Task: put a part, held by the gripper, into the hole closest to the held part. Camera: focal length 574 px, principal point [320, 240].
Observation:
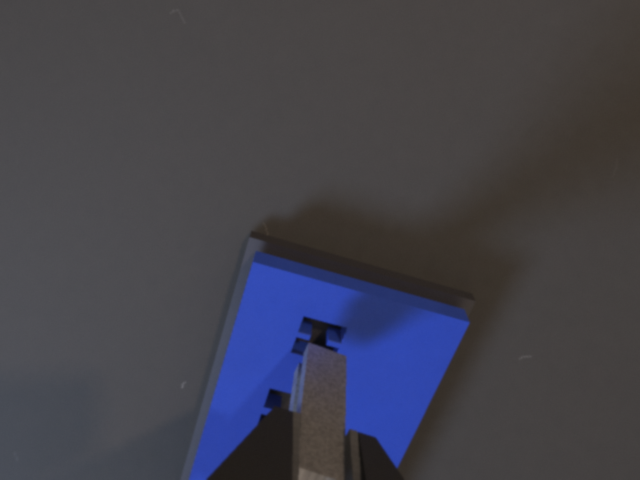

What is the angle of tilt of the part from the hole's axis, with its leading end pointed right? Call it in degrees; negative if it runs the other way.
2

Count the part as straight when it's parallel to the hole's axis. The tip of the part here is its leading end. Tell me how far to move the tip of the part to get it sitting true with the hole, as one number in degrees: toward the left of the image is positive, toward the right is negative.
2°

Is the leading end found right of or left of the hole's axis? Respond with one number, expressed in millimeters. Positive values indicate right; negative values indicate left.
0.5

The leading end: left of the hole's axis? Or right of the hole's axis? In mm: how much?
0.5 mm right

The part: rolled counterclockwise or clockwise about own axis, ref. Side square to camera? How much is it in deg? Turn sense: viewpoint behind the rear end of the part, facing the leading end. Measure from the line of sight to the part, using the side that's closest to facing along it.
18° clockwise

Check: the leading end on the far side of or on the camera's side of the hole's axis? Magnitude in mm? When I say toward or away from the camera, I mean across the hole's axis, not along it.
2.4 mm to the far side

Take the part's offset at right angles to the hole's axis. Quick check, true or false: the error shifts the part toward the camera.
False
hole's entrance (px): [318, 340]
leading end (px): [320, 364]
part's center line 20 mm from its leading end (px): [315, 422]
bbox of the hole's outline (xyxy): [292, 317, 345, 363]
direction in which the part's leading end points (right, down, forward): [0.05, -0.44, 0.90]

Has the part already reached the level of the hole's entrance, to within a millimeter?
no
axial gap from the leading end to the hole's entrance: 6.9 mm
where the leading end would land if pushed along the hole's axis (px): [320, 348]
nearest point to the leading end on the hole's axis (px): [318, 356]
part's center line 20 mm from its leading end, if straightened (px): [319, 421]
